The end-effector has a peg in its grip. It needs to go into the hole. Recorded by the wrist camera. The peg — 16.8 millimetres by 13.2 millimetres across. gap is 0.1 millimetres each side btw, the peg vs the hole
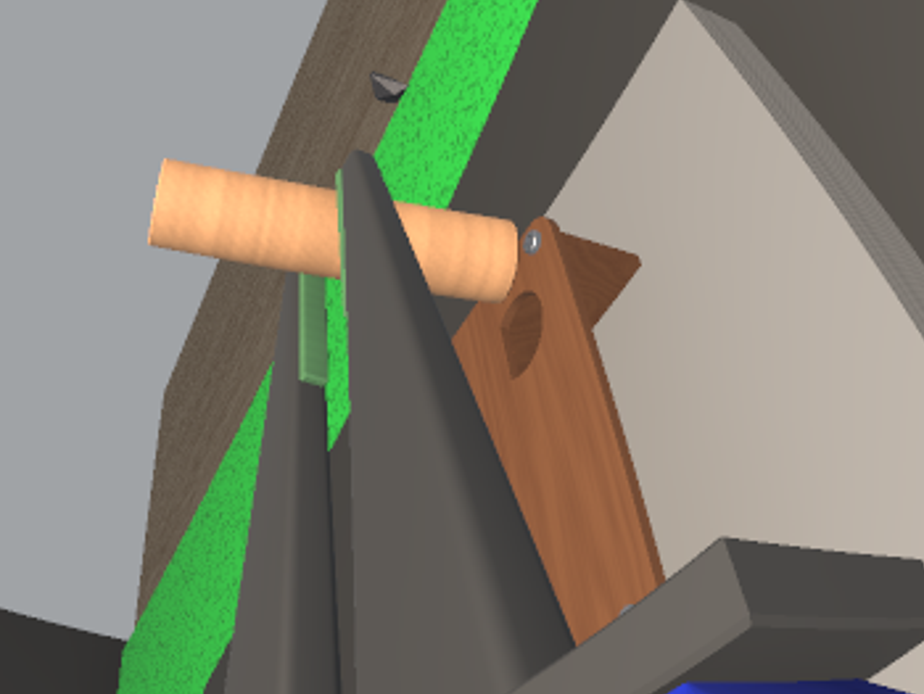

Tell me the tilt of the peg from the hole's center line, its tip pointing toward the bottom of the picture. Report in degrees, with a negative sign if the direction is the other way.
-6.7

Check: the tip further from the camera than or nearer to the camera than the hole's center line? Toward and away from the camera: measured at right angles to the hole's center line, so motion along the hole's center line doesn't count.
further

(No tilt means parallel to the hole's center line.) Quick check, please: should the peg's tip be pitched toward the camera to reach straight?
No

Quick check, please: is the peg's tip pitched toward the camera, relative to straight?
Yes

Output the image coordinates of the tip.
[503, 262]

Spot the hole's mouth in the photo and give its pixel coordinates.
[518, 335]

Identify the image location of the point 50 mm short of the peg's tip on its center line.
[249, 220]

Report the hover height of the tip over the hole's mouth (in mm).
2.4 mm

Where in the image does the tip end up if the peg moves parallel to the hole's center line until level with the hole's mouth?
[514, 265]

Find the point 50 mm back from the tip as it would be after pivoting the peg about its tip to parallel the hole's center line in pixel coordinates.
[260, 189]
